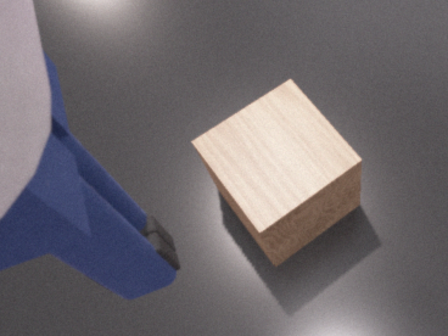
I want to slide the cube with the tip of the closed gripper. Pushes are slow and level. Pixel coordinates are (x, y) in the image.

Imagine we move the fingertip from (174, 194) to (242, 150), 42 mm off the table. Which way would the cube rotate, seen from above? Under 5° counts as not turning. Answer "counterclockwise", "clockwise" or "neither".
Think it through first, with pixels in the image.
In the image, it goes mostly right.
The center of mass is at (282, 175). Projected to the push's height, it's at (279, 161).
The push's line passes above the center of mass.
Pushing right, above the center of mass, turns it clockwise.
Answer: clockwise
